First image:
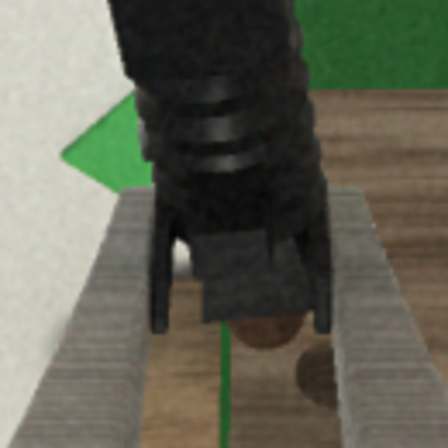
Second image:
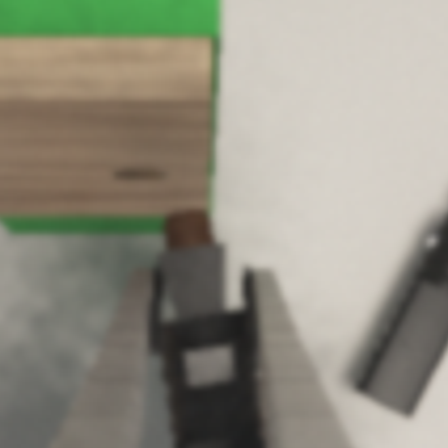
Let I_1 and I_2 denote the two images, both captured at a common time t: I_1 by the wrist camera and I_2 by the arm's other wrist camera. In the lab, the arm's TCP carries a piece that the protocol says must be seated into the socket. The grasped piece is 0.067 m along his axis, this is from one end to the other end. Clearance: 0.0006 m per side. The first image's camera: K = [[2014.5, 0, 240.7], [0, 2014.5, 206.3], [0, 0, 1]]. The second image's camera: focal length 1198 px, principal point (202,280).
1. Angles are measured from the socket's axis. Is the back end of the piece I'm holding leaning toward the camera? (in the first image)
No.
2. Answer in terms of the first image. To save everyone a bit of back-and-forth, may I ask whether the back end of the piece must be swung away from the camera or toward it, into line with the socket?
Toward
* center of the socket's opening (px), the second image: (140,175)
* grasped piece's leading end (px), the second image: (185,211)
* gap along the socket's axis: 5.7 mm
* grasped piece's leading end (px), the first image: (268,327)
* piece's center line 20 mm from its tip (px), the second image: (204,334)
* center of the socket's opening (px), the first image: (339,373)
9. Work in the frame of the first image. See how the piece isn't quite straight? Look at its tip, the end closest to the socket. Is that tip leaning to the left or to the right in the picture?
Right
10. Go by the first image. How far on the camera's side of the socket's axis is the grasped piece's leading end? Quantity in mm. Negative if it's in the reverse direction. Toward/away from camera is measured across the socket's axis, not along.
-0.8
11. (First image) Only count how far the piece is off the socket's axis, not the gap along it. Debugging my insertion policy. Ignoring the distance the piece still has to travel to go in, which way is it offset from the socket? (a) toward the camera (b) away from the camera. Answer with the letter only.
b
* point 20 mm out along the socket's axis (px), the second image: (139,299)
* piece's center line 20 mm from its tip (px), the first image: (238,171)
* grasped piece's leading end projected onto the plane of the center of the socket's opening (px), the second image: (185,176)
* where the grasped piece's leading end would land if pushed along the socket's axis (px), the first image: (268,364)
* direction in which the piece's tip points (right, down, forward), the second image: [-0.15, -0.99, -0.01]
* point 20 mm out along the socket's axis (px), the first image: (347,237)
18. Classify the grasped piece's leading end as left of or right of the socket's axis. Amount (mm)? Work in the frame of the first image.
7.2 mm left
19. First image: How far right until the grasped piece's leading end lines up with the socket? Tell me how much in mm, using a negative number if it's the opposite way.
7.2
